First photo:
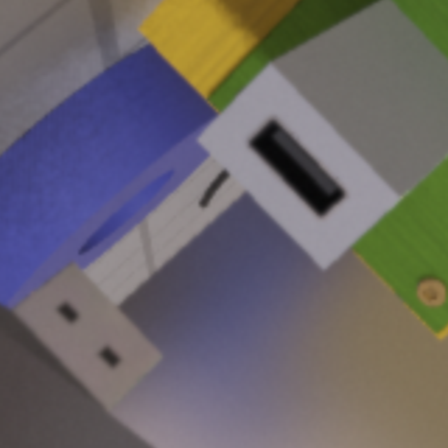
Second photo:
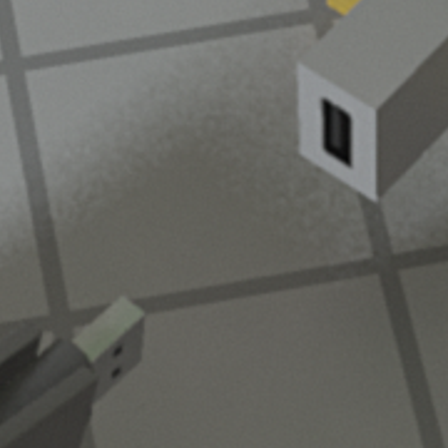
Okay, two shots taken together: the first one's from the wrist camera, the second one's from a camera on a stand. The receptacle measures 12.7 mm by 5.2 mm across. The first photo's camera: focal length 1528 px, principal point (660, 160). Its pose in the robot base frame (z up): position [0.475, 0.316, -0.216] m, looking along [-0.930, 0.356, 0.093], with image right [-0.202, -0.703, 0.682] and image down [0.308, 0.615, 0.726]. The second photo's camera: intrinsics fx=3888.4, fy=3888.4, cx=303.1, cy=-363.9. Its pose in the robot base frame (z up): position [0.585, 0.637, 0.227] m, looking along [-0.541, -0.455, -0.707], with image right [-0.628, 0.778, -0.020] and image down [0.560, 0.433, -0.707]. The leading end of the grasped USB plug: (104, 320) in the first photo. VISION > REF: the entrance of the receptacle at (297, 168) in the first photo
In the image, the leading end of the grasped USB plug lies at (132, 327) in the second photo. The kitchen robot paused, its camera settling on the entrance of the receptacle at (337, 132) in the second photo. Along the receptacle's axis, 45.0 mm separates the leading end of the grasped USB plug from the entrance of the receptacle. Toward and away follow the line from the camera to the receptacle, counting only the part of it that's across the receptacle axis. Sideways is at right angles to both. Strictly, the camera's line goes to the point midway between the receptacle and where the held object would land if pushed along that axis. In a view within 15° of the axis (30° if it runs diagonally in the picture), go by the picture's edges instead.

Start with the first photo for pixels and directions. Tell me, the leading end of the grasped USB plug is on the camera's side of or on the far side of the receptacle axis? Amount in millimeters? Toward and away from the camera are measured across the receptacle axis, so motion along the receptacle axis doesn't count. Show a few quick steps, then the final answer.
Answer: The first photo: leading end at (104, 320), receptacle at (297, 168)
The second photo: leading end at (132, 327), receptacle at (337, 132)
Let g be the gap along the axis, d the offset away from the first photo's camera, and s the offset downward in the first photo
s ≈ 0.6 mm
In the first photo it looks 22.3 mm out along the axis: 0.52 g + 0.86 d = 22.3
In the second photo it looks 39.5 mm out along the axis: 0.88 g - 0.16 d - 0.44 s = 39.5
Solving: g = 45.0 mm, d = -1.3 mm
Final answer: 1.3 mm to the camera's side

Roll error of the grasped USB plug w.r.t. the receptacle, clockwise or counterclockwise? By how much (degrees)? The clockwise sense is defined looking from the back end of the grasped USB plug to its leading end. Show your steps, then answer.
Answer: Across its leading end, its midline runs from (58, 272) to (148, 368)
Matched to the receptacle, that would run from (55, 275) to (152, 365)
So it's rolled about 5° clockwise
Final answer: 5° clockwise
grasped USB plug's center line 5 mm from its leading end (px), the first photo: (76, 344)
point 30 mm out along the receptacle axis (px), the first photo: (172, 260)
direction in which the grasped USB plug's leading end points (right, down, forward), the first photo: [0.15, -0.33, 0.93]
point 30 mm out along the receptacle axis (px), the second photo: (206, 265)
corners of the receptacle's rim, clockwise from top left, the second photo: (322, 97), (350, 114), (351, 168), (324, 150)
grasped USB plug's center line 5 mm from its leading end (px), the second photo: (108, 349)
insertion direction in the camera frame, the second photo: [0.63, -0.56, 0.54]
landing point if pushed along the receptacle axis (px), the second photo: (332, 126)
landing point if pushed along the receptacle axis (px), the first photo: (306, 168)

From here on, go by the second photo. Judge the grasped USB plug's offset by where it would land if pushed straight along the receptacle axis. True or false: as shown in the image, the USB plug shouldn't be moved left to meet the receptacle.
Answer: True

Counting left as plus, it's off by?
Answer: 1.2 mm

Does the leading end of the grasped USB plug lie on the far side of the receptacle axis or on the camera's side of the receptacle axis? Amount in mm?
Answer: 0.3 mm to the camera's side

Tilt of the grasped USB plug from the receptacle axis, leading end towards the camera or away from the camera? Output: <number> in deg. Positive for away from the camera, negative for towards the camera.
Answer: +2
